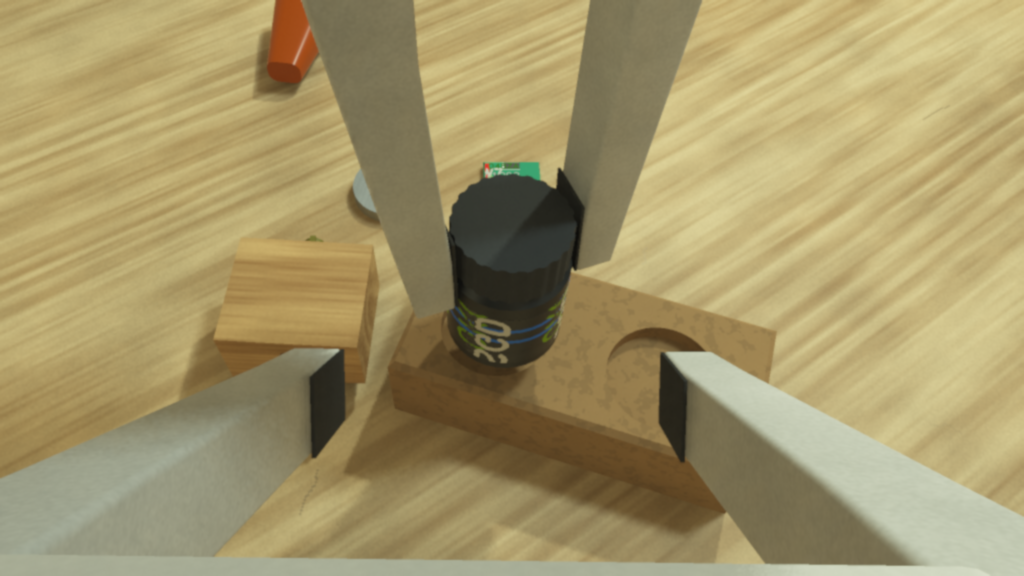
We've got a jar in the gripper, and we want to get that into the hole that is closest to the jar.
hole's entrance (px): (496, 326)
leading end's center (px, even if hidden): (503, 322)
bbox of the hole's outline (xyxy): [440, 280, 550, 375]
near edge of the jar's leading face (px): (500, 364)
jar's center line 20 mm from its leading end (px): (507, 279)
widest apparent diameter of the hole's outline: 110 px
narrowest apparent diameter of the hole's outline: 95 px
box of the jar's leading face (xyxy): [454, 281, 551, 364]
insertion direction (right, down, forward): [-0.05, 0.54, 0.84]
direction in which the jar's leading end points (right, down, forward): [-0.06, 0.56, 0.82]
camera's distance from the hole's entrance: 23.3 cm
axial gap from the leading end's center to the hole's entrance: 12 mm
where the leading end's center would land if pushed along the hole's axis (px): (501, 343)
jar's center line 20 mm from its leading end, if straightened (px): (506, 281)
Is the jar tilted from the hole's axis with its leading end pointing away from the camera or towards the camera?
towards
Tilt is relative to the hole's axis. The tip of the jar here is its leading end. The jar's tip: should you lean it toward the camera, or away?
away
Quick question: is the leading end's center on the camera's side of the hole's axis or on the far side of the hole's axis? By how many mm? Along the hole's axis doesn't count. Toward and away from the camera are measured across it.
6 mm to the camera's side
